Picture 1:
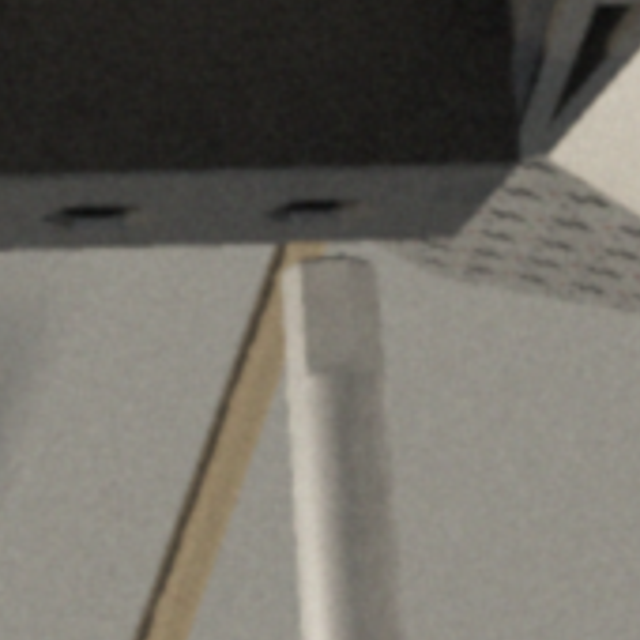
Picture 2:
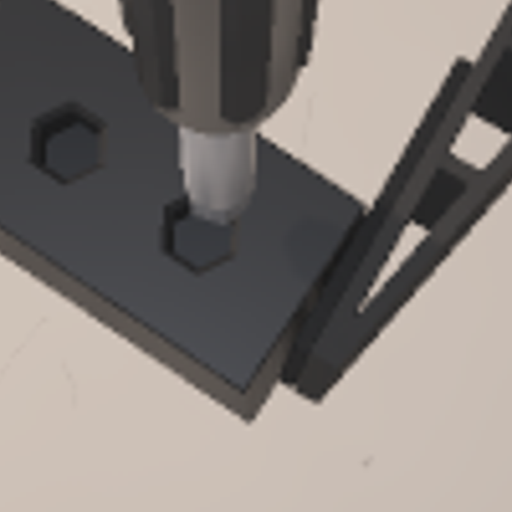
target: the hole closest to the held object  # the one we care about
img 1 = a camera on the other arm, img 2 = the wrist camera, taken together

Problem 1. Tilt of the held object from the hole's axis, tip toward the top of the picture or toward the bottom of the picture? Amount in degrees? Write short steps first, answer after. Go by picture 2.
Tip at [219, 193]
50 mm back along its center line: [218, 90]
If it were straight, that would be at [205, 110]
The difference has a component of 19.9 px toward the top of the picture
At about 10.08 px/mm, that's 19.9 / 10.08 = 2.0 mm
Its tail end leans asin(2.0 / 50) = 2° that way, so its tip points toward the bottom of the picture
Answer: 2° down
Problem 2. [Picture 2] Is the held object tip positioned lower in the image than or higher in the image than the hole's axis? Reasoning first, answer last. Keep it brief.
Tip at [219, 193], hole at [200, 231]
Gap along the axis ≈ 5.6 mm
Pushed straight in, it lands at [220, 200]
Its miss has a component of 30.4 px toward the top of the picture
Scale that way ≈ 8.29 px/mm
Offset = 30.4 / 8.29 = 3.7 mm
Answer: Higher
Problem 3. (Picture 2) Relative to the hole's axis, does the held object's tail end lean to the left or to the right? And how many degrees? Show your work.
Tip at [219, 193]
50 mm back along its center line: [218, 90]
If it were straight, that would be at [205, 110]
The difference has a component of 13.0 px to the right
At about 10.23 px/mm, that's 13.0 / 10.23 = 1.3 mm
Its tail end leans asin(1.3 / 50) = 1° that way, so its tip points to the left
Answer: 1° right
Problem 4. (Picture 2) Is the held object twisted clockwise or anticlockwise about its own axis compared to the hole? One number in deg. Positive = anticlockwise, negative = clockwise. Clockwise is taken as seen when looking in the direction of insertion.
14
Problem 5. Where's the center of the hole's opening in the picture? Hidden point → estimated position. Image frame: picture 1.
[319, 212]
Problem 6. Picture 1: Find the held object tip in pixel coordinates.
[328, 264]
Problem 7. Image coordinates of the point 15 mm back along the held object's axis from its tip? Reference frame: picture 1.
[340, 442]
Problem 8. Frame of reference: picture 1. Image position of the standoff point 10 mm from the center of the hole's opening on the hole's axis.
[326, 324]
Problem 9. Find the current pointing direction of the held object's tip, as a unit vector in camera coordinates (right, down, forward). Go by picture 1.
[-0.04, -0.94, 0.34]
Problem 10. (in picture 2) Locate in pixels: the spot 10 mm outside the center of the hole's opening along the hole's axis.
[197, 218]
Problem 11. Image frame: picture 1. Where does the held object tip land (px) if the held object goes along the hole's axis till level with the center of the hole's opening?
[324, 200]
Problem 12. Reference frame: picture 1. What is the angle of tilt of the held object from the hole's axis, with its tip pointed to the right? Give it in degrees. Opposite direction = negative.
0
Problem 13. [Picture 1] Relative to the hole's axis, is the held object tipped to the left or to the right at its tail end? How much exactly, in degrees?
0°
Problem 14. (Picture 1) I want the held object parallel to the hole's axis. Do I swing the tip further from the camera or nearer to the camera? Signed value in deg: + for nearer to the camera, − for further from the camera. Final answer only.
3
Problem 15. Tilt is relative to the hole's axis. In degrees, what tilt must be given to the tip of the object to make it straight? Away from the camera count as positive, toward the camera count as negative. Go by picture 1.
-3°
